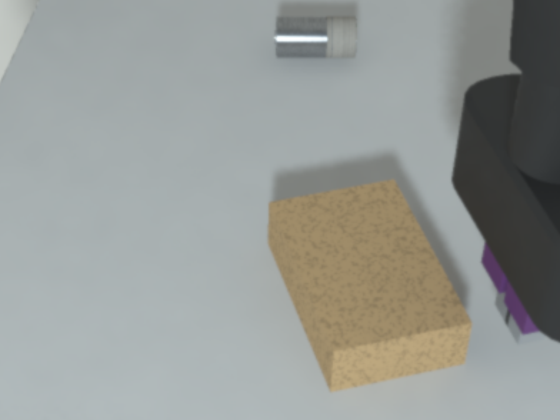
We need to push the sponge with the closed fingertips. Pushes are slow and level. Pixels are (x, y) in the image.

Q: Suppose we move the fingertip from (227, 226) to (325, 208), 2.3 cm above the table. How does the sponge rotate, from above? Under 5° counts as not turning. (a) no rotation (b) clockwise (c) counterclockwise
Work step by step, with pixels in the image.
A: In the image, it goes mostly right.
The center of mass is at (363, 280). Projected to the push's height, it's at (364, 270).
The push's line passes above the center of mass.
Pushing right, above the center of mass, turns it clockwise.
Answer: b
